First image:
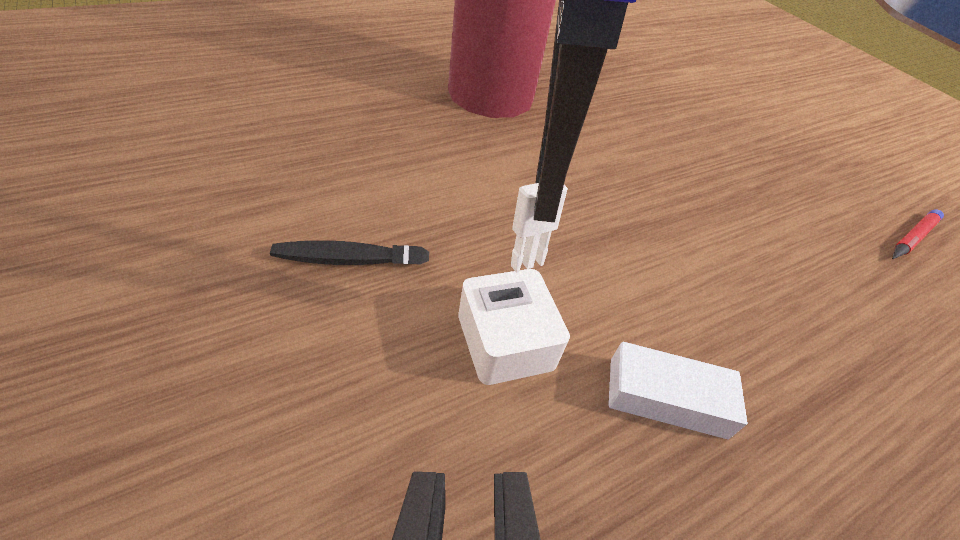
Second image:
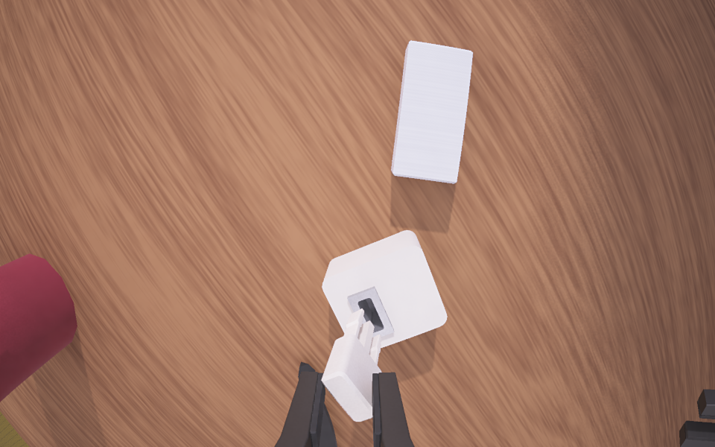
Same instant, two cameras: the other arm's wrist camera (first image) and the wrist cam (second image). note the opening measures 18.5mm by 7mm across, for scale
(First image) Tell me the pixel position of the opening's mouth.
(505, 294)

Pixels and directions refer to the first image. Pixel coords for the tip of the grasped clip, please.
(527, 265)

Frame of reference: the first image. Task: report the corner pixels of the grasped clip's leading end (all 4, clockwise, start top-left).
(510, 265), (537, 258), (543, 265), (516, 272)

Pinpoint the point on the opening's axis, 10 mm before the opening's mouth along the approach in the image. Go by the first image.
(509, 282)

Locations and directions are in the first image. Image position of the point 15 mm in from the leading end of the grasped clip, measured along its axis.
(532, 242)

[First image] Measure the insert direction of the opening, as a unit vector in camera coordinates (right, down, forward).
[-0.12, 0.67, 0.74]

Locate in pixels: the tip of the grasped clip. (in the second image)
(366, 325)

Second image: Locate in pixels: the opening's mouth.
(371, 315)

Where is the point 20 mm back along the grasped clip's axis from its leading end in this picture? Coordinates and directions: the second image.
(359, 353)

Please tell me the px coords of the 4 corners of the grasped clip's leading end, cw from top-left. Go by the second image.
(350, 314), (362, 308), (381, 337), (370, 342)

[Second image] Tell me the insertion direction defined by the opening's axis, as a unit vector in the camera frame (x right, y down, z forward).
[0.04, -0.23, 0.97]

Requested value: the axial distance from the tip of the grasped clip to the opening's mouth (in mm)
22.6

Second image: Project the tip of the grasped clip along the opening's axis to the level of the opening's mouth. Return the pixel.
(367, 302)

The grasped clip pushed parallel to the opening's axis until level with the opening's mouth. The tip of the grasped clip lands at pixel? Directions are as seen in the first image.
(519, 293)

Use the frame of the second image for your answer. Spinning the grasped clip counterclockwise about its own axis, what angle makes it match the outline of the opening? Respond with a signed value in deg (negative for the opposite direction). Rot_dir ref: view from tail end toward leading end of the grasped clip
-8.8

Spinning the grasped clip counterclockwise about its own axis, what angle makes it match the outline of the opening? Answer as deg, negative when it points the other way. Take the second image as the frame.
-8.8

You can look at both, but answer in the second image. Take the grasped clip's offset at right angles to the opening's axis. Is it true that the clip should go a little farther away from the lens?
Yes

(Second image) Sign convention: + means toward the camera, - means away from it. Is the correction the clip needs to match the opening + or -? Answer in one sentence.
The correction is -.

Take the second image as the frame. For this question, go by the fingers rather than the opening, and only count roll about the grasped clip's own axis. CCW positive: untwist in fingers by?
-31.9°

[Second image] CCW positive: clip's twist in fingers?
+31.9°

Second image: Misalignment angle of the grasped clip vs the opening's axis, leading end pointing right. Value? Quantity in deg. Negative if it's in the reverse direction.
5.5

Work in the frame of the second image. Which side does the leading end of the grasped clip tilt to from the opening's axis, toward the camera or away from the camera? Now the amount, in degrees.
2.1° toward

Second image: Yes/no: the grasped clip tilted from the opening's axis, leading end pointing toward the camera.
Yes

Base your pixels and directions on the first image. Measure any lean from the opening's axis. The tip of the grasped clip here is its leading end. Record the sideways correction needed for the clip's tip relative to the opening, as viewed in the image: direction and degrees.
Left, 2.8°
